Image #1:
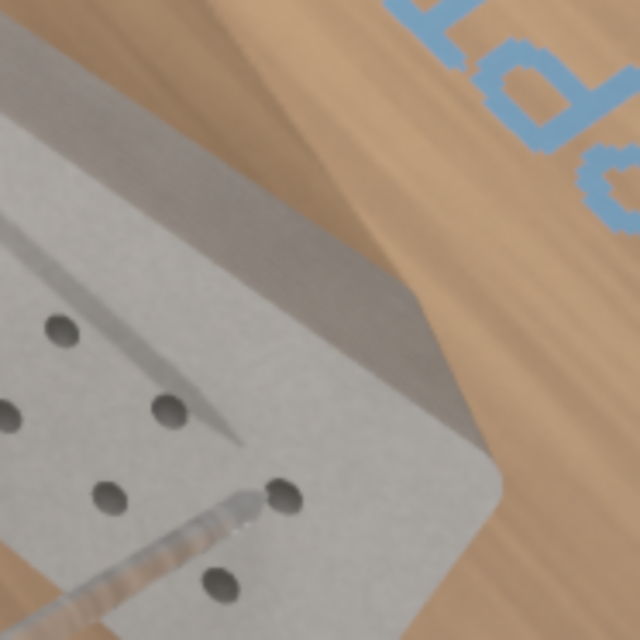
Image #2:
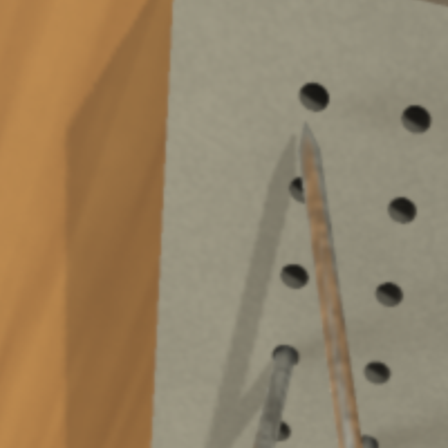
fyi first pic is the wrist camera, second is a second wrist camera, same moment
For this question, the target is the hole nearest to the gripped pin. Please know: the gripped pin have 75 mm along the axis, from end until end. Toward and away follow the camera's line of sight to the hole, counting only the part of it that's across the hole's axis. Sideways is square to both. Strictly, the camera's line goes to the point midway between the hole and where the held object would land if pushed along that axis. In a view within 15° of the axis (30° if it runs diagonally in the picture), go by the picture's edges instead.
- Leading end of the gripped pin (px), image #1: (268, 492)
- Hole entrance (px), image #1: (283, 496)
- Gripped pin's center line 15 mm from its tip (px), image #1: (161, 557)
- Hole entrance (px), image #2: (314, 97)
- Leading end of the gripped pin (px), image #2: (305, 122)
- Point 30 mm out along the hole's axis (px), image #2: (271, 248)
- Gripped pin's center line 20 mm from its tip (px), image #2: (332, 317)
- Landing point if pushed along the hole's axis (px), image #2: (308, 114)
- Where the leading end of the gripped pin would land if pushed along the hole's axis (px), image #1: (264, 477)
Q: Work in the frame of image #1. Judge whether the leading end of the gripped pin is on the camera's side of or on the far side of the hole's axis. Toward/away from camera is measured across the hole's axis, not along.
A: Camera's side
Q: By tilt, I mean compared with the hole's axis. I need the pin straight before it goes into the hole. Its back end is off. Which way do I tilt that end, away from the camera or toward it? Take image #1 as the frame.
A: Away from the camera.
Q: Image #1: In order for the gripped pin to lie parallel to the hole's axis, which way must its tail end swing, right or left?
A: Right
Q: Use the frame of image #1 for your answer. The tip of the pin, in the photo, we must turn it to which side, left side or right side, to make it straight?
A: left
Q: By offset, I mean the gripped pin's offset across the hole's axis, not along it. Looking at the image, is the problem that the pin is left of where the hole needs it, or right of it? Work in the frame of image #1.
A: It's left of it.
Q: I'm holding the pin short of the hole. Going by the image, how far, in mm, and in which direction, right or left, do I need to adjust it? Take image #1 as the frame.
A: 1 mm, right
